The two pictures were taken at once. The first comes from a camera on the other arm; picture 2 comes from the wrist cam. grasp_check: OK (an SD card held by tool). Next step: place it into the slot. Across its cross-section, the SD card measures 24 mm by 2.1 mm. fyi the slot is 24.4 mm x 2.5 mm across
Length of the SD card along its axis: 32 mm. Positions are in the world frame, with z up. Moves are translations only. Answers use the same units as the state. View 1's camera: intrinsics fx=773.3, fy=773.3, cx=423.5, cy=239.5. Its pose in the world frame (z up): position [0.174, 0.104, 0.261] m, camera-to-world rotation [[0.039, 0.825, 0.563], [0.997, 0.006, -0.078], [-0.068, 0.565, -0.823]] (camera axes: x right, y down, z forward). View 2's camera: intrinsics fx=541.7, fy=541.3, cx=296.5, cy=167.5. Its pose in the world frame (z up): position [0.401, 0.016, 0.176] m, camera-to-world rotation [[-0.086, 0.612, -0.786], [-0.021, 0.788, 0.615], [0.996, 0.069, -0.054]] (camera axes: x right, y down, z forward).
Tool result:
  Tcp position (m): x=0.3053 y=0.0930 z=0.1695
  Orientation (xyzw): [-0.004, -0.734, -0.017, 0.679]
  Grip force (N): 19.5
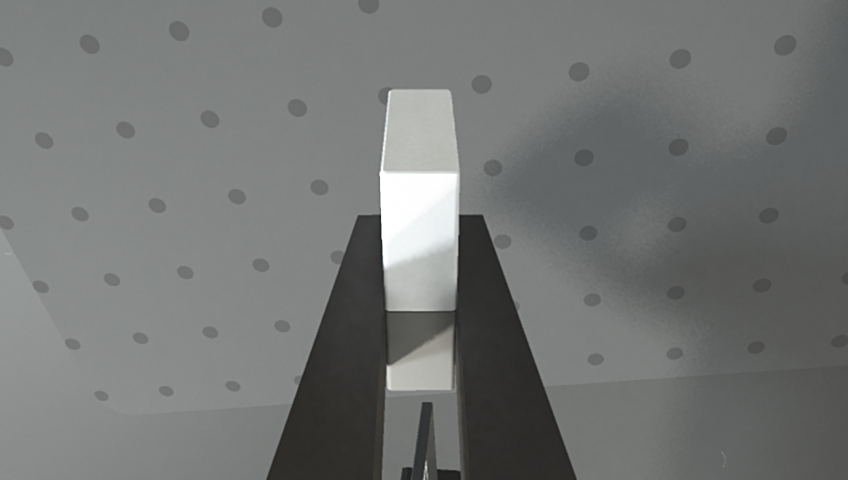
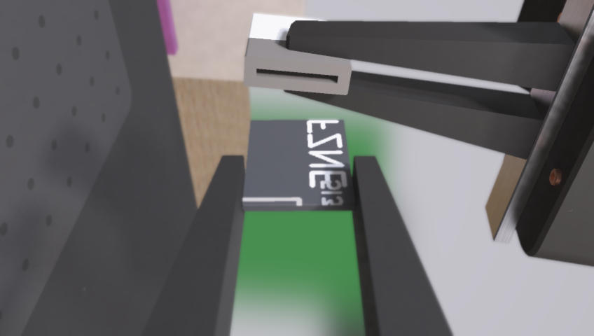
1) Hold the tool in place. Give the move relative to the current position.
x=0.0000 y=0.0000 z=0.0000
